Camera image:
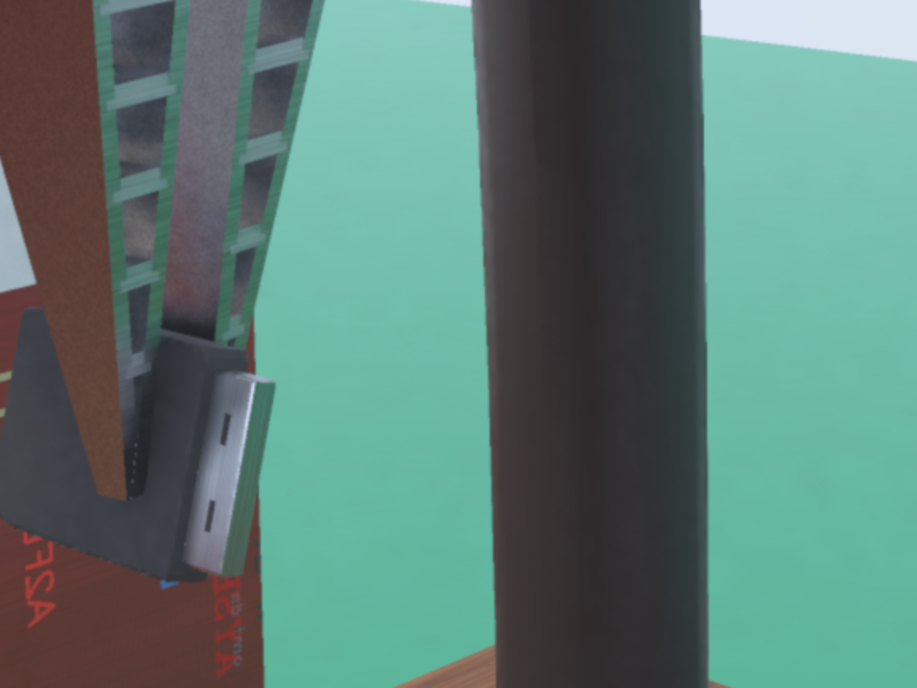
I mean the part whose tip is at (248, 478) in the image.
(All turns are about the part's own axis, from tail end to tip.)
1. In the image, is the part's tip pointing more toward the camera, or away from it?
toward
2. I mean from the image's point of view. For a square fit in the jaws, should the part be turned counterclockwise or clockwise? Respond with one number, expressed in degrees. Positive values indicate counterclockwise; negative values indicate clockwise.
15
